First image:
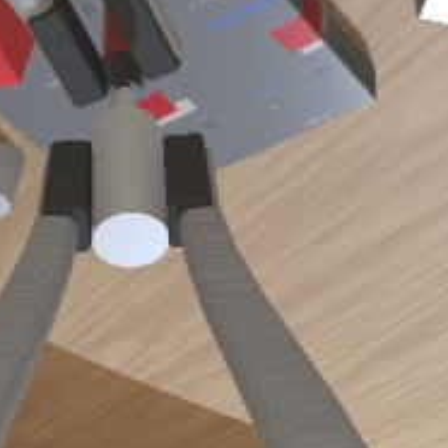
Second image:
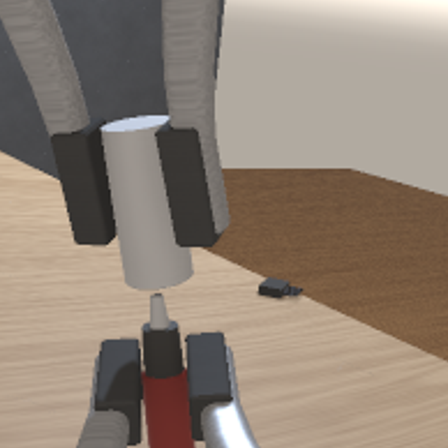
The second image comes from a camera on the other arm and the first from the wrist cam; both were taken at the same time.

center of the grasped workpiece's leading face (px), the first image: (126, 131)
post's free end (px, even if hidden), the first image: (125, 114)
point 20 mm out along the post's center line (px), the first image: (127, 194)
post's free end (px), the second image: (156, 295)
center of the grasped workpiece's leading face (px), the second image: (159, 277)
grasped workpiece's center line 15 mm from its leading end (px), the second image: (147, 196)
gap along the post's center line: 2.7 mm
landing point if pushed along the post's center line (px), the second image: (160, 292)
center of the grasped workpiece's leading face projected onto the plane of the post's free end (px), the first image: (126, 121)

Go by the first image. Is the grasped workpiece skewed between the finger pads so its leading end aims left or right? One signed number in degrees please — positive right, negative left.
-1.0

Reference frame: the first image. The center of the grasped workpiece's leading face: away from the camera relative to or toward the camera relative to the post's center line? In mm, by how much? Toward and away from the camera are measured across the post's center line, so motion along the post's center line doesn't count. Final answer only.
away, 1.8 mm

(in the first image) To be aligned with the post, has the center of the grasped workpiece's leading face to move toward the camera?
yes

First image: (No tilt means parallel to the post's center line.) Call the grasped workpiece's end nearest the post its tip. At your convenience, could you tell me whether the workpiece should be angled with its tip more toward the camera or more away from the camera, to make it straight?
Toward

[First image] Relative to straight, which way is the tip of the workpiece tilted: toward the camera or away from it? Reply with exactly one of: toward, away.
away

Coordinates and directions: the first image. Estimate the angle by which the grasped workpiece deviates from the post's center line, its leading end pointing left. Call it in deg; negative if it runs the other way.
0.8

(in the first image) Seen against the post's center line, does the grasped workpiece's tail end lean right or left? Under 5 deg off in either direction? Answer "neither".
neither

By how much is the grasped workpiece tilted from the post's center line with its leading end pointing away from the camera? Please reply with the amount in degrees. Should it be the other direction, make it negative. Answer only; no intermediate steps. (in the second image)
3.6
